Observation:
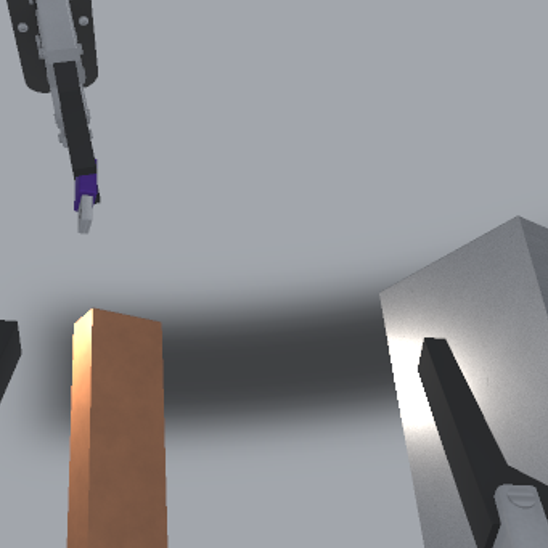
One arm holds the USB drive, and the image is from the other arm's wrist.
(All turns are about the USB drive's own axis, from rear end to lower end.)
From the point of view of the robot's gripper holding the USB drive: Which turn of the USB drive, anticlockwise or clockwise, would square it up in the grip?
clockwise

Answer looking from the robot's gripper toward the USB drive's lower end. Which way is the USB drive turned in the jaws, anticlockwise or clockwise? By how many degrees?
13.2 degrees anticlockwise

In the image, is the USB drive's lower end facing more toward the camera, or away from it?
toward
